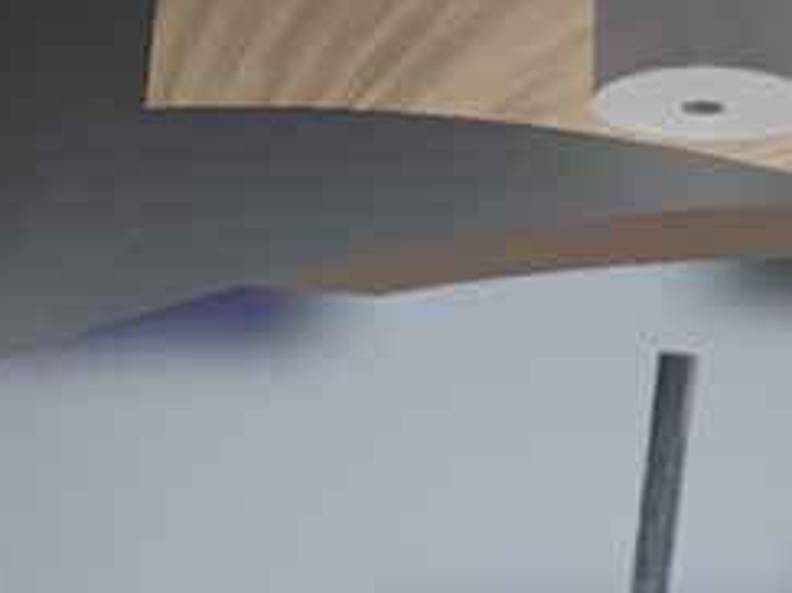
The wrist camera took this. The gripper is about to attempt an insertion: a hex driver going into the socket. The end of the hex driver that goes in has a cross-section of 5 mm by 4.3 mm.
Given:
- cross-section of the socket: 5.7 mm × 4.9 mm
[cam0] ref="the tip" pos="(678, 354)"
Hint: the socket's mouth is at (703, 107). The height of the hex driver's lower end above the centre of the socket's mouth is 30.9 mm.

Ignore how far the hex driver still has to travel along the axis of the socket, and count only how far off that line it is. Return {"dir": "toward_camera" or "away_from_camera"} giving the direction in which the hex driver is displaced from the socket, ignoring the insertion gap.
{"dir": "away_from_camera"}
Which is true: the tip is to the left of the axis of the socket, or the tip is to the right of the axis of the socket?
Left
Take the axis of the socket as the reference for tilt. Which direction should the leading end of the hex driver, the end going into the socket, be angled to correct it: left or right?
left
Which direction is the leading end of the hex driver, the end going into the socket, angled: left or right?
right
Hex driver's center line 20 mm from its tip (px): (659, 512)
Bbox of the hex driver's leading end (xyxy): [659, 350, 697, 357]
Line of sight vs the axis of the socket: 70°
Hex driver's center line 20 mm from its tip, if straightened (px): (675, 513)
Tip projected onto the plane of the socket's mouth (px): (681, 118)
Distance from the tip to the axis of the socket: 5.1 mm
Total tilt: 7°
